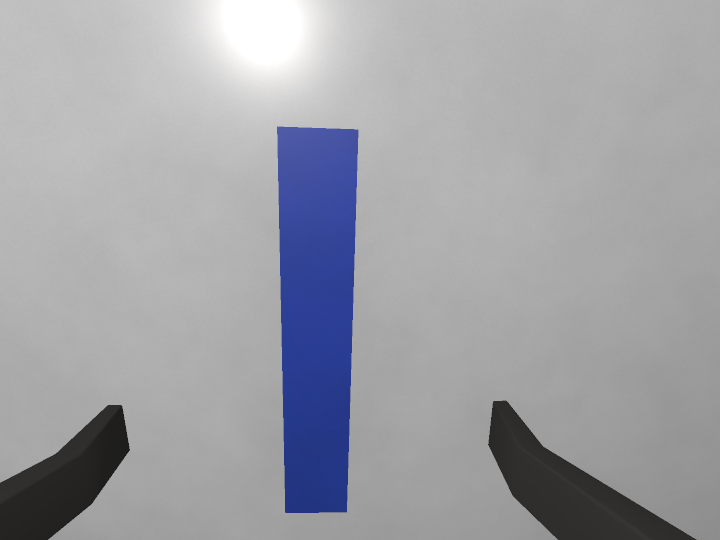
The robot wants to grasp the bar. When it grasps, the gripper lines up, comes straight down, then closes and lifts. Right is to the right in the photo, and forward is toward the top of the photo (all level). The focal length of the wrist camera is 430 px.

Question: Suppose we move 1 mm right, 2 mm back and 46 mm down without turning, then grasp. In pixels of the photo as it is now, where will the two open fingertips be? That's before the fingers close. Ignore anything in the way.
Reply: (188, 355) and (452, 353)

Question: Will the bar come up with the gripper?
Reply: No
